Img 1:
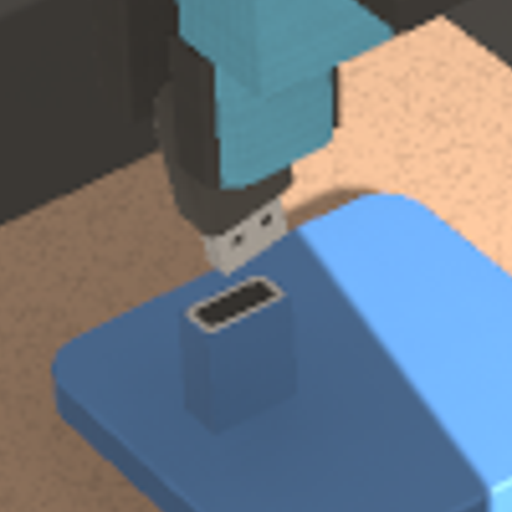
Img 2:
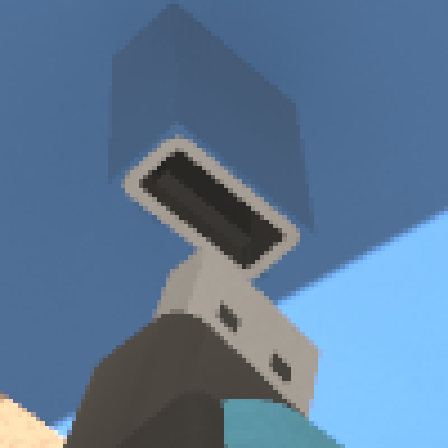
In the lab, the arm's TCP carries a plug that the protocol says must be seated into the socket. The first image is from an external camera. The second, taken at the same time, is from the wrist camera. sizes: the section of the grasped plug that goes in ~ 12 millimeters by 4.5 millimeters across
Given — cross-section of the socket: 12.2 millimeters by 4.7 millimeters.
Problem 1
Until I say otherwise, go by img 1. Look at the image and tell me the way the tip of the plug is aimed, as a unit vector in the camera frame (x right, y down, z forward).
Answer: [0.16, 0.52, 0.84]
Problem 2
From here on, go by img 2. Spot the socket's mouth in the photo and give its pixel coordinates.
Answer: (212, 210)
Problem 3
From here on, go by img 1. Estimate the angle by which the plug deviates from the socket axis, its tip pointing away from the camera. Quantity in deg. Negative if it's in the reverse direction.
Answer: +11
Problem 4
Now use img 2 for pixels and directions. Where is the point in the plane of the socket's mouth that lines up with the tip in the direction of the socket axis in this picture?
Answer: (238, 232)
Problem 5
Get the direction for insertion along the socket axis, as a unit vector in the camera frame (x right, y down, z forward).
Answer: [-0.02, -0.41, 0.91]
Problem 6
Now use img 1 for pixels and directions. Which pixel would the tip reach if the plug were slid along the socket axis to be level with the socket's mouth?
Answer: (251, 295)
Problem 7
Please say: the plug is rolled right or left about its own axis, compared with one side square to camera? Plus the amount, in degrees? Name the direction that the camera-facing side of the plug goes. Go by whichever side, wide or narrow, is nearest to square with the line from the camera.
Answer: Right, 26°
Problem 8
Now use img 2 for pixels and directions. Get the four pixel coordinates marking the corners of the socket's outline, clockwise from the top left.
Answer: (136, 183), (177, 147), (287, 235), (245, 270)
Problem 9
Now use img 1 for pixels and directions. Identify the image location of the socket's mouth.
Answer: (234, 303)
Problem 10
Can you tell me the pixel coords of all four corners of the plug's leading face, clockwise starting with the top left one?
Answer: (207, 260), (271, 216), (289, 232), (225, 277)
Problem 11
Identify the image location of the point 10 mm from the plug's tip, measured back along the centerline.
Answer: (237, 203)
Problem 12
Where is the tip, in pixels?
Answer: (248, 246)
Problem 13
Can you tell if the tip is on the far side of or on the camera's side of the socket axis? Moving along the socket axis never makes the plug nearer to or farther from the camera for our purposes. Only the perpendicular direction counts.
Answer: Far side
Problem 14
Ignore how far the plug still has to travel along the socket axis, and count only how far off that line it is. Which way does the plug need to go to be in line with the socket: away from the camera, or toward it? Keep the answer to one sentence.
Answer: It needs to go toward the camera.
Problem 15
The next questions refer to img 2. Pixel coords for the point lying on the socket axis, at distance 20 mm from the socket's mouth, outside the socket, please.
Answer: (223, 390)
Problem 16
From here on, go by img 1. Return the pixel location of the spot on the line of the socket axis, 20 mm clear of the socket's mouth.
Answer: (227, 198)
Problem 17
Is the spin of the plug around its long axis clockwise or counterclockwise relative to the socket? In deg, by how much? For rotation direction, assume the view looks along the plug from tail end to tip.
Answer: Counterclockwise, 1°
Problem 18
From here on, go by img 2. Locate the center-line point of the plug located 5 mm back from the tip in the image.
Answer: (234, 352)
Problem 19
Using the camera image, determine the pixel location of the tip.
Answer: (245, 311)
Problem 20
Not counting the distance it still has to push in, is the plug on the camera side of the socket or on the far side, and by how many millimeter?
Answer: On the far side, 2.4 mm.
